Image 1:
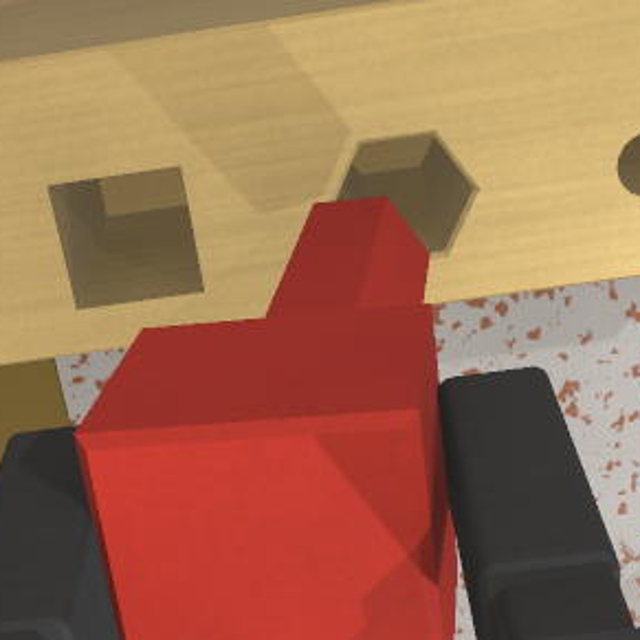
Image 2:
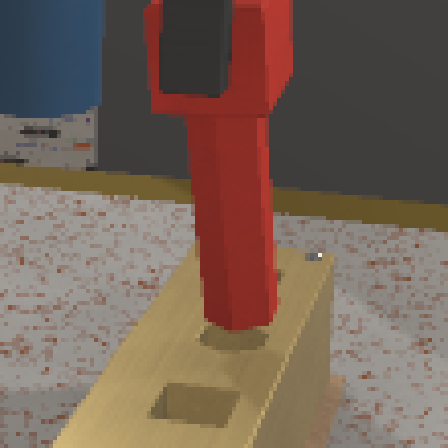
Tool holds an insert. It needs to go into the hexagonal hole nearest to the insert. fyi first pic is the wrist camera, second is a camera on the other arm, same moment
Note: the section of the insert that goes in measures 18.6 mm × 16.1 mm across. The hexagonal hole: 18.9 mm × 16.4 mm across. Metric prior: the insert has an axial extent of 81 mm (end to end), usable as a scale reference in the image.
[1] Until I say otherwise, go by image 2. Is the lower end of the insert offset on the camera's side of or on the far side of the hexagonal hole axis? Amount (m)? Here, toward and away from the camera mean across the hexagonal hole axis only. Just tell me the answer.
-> Camera's side, 0.008 m
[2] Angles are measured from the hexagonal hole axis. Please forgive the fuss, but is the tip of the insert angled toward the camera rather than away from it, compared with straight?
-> No
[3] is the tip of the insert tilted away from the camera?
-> yes
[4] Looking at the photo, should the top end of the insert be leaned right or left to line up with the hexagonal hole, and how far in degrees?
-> Right, 6°
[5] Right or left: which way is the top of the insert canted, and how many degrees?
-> Left, 6 degrees
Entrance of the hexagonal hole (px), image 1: (403, 199)
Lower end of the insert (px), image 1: (357, 260)
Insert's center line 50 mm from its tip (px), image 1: (312, 419)
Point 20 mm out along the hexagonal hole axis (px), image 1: (415, 254)
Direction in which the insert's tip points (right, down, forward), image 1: [0.13, -0.42, 0.90]
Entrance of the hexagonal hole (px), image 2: (232, 335)
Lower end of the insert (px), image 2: (241, 312)
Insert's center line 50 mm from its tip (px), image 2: (226, 119)
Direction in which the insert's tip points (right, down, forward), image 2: [-0.03, 0.86, 0.50]
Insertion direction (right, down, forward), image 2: [-0.11, 0.91, 0.39]
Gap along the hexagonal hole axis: 0.010 m
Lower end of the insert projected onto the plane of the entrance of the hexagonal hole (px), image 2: (241, 349)
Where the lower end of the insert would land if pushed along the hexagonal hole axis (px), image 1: (354, 234)
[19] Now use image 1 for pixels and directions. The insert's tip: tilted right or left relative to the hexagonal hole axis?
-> Right
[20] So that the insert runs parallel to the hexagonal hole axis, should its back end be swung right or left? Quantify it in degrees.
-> Right, 7 degrees
